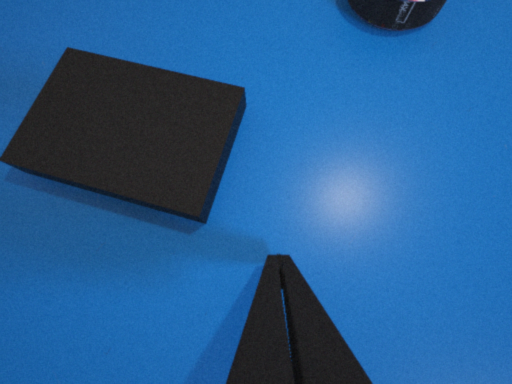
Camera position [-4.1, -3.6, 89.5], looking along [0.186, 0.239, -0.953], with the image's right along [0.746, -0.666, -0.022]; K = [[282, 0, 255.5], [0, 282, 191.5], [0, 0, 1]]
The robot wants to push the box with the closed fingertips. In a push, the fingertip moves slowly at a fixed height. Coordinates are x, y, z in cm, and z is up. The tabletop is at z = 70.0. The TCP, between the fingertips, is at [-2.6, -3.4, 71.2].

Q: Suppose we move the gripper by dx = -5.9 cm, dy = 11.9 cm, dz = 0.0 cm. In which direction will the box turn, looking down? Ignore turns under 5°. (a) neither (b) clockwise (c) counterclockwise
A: a

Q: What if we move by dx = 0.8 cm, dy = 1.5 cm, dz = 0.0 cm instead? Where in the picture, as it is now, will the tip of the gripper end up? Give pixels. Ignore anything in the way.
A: [271, 237]

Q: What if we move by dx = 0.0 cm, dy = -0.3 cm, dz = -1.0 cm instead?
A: [280, 267]
